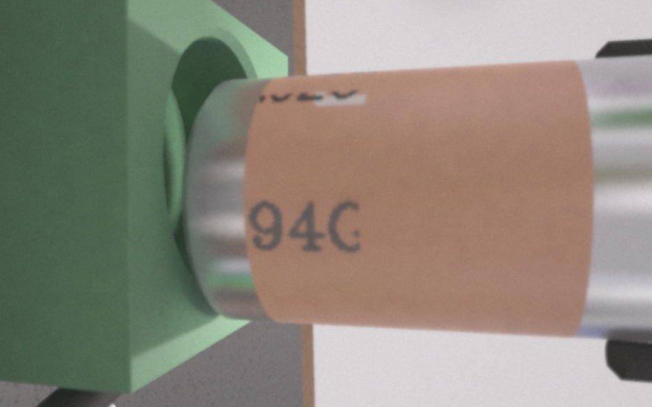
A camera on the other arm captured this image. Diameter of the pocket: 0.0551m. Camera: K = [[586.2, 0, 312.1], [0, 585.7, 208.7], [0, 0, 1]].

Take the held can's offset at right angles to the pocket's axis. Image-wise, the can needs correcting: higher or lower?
Higher
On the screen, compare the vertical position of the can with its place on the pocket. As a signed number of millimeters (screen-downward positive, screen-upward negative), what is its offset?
+8.0 mm
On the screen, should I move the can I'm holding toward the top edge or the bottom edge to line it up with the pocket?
top
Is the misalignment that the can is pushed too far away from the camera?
No
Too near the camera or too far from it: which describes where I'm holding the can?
Too near the camera.
